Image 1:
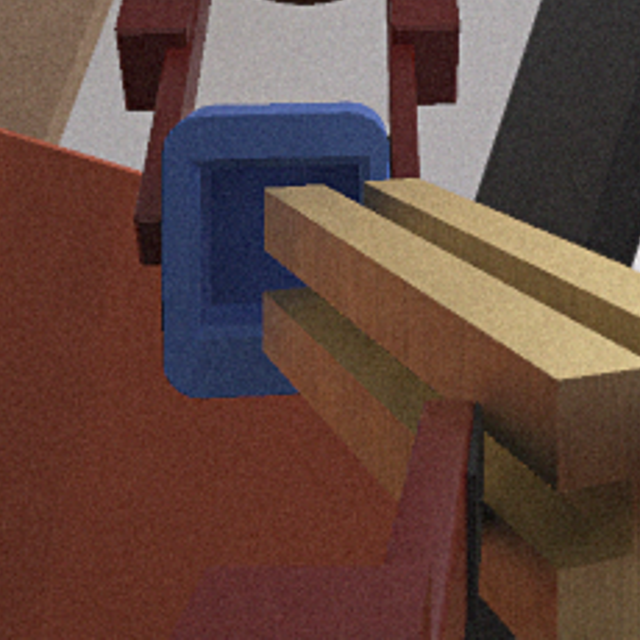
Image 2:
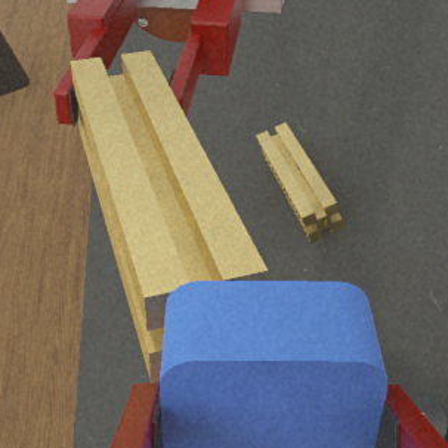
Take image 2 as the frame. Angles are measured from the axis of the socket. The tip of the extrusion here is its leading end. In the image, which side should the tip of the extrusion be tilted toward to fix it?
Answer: Left

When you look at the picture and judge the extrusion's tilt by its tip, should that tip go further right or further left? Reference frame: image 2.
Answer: The tip should go further left.

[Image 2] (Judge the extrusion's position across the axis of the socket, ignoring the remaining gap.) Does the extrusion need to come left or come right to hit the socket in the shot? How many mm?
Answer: Right, 12.3 mm

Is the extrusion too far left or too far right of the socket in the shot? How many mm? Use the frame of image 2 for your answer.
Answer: Left, 12.3 mm

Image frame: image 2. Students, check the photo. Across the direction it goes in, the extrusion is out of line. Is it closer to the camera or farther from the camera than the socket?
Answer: Farther
